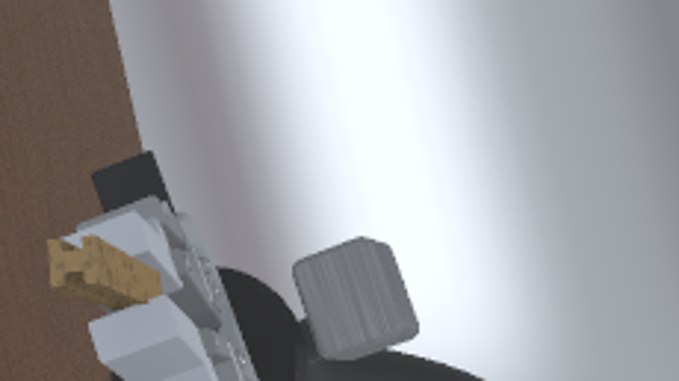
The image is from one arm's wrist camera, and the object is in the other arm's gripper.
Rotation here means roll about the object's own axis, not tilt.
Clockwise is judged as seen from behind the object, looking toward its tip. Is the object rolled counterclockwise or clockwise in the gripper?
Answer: Counterclockwise
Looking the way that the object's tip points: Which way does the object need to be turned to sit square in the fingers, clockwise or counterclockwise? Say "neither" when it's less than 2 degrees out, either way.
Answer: Clockwise
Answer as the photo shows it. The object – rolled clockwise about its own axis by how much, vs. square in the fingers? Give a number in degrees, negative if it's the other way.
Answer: 15
